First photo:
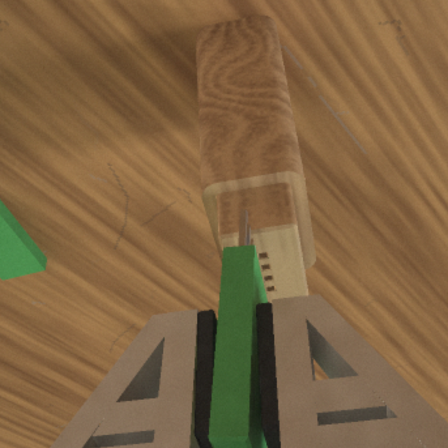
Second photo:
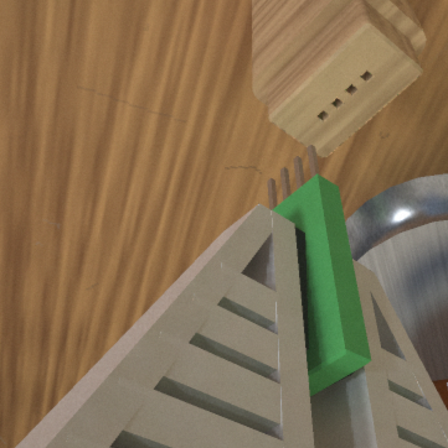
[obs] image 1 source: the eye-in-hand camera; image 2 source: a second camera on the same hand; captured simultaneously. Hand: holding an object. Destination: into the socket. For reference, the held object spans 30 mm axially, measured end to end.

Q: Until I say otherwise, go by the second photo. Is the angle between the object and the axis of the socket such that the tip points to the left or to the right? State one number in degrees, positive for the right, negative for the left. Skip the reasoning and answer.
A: -1
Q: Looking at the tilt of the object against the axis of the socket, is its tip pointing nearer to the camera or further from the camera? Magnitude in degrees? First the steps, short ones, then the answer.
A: If it were straight, the object would be seen about 38° from end-on
It's seen about 45° from end-on
Its tail end leans 45 - 38 = 7° further from the camera, so its tip points nearer to the camera
Answer: Nearer, 7°
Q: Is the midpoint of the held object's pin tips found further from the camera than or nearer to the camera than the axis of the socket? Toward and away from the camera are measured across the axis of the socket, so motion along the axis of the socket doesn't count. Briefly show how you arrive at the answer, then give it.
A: The second photo: tip at (290, 164), socket at (344, 97)
The first photo: tip at (249, 233), socket at (267, 273)
Let g be the gap along the axis, d the offset away from the second photo's camera, and s the offset to the right in the second photo
s ≈ -8.0 mm
In the second photo it looks 6.9 mm out along the axis: 0.55 g + 0.83 d + 0.08 s = 6.9
In the first photo it looks -5.1 mm out along the axis: 0.79 g - 0.35 d + 0.49 s = -5.1
Solving: g = 2.0 mm, d = 7.8 mm
Answer: Further
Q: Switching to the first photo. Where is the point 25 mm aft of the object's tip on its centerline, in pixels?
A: (241, 419)
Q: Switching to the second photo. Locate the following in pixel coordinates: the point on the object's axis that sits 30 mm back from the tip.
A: (316, 382)
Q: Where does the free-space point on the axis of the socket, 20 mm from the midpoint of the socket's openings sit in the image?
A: (368, 204)
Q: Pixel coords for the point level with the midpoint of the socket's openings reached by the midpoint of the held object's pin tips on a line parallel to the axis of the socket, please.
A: (290, 155)
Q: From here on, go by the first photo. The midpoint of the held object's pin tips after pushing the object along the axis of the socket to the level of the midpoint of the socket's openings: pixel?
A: (247, 221)
